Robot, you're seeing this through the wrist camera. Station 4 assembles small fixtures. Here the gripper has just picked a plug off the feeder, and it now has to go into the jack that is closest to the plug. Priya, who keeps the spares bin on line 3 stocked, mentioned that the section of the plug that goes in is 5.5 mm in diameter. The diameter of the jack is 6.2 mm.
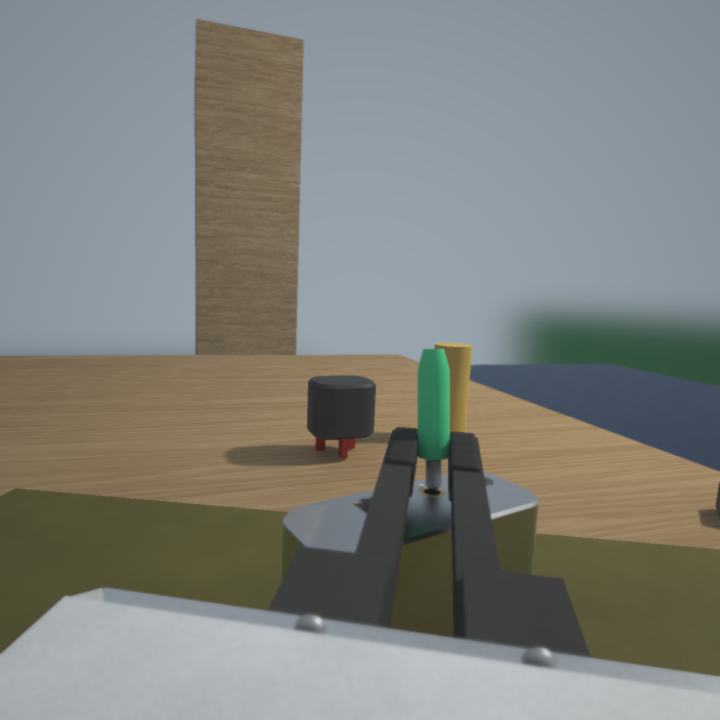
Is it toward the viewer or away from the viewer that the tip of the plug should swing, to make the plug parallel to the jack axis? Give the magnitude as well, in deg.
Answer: Away, 6.9 degrees
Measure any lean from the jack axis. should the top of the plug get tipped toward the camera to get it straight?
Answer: yes
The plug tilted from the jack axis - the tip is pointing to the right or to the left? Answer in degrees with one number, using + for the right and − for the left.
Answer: +3.7
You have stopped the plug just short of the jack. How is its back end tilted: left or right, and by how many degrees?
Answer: Left, 3.7°
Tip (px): (433,487)
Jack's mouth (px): (432,492)
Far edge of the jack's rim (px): (432,488)
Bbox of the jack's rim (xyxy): [423, 488, 440, 495]
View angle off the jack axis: 67.8 degrees
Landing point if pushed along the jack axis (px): (433,492)
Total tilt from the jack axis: 7.8 degrees
